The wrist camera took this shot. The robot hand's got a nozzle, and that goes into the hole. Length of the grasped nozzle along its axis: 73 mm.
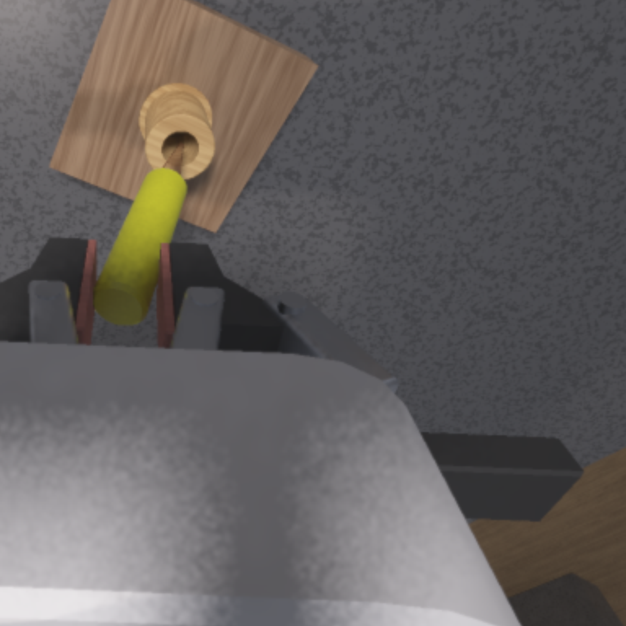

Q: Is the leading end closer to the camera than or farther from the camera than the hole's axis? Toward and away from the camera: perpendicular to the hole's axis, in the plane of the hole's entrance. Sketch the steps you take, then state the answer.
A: Leading end at (181, 144), hole at (180, 149)
Gap along the axis ≈ 2.3 mm
Pushed straight in, it lands at (181, 142)
Its miss has a component of 6.6 px closer to the camera
Scale that way ≈ 3.01 px/mm
Offset = 6.6 / 3.01 = 2.2 mm
=> Closer
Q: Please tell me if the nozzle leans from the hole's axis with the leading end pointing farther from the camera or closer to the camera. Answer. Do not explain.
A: Closer
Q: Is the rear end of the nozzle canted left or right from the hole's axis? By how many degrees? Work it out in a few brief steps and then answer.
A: Leading end at (181, 144)
50 mm back along its center line: (144, 239)
If it were straight, that would be at (195, 227)
The difference has a component of 52.9 px left
At about 4.35 px/mm, that's 52.9 / 4.35 = 12.2 mm
Its rear end leans asin(12.2 / 50) = 14° that way, so its leading end points right
=> Left, 14 degrees
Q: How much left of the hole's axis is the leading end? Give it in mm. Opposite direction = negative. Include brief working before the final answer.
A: Leading end at (181, 144), hole at (180, 149)
Gap along the axis ≈ 2.3 mm
Pushed straight in, it lands at (181, 142)
Its miss has a component of 2.2 px right
Scale that way ≈ 3.22 px/mm
Offset = 2.2 / 3.22 = 0.7 mm
=> -0.7
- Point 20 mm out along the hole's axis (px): (184, 176)
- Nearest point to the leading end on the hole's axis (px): (180, 151)
